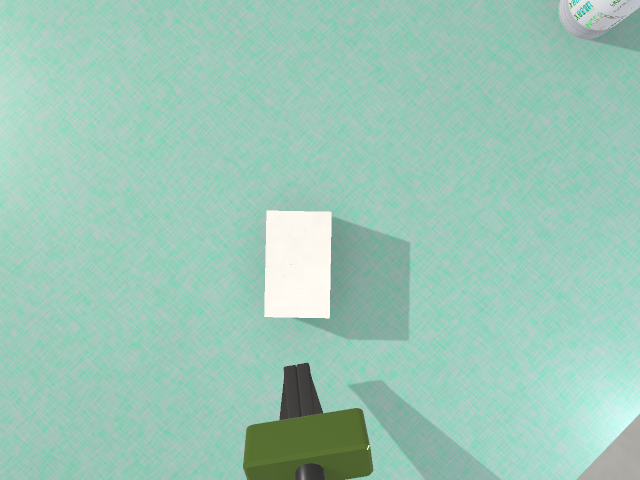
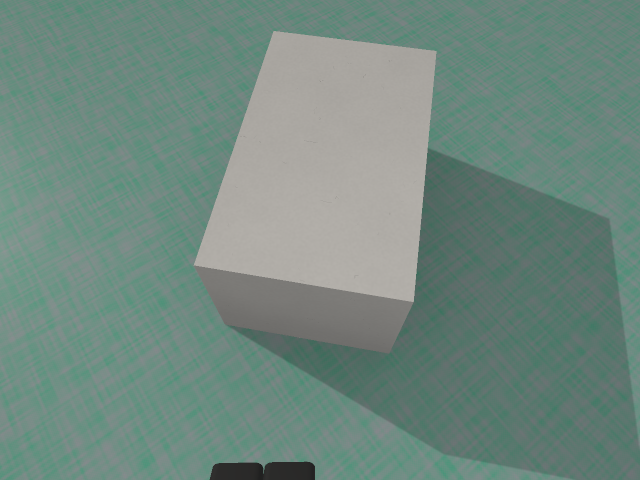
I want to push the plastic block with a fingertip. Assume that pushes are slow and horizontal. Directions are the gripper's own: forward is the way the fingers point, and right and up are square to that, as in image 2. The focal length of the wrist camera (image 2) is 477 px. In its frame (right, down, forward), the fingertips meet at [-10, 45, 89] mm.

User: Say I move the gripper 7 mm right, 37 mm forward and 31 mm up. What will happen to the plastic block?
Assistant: It slides along with almost no turn.

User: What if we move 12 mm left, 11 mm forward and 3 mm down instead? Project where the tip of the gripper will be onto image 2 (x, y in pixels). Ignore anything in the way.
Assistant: [213, 446]

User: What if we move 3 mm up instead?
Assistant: [264, 466]

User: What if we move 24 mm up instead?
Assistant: [258, 374]
